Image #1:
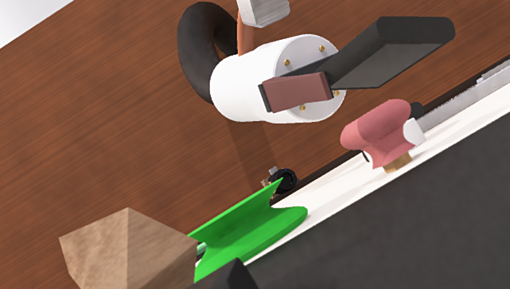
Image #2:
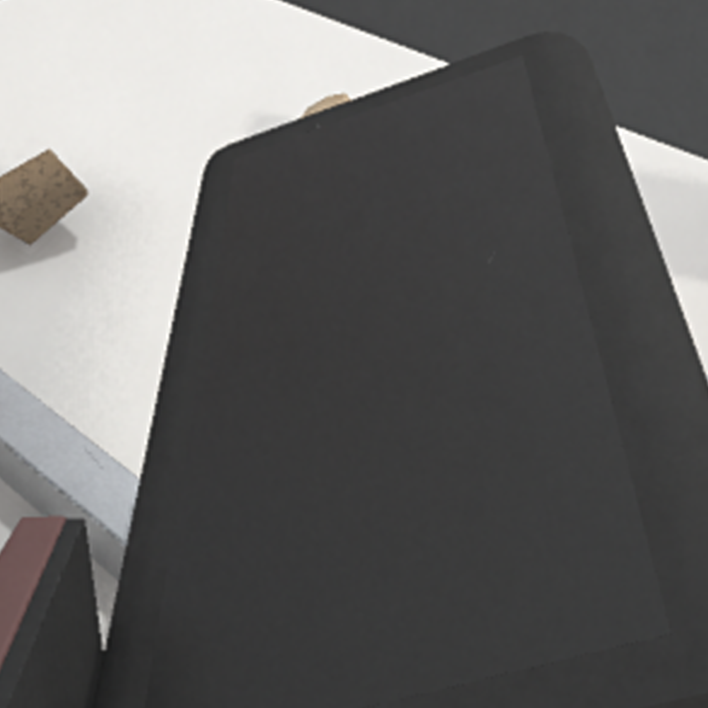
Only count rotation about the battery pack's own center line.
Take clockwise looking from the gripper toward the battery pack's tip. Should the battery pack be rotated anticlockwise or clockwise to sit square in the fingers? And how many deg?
19 degrees clockwise
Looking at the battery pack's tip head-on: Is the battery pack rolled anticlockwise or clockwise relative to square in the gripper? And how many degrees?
19 degrees clockwise
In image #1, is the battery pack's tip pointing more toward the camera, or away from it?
toward
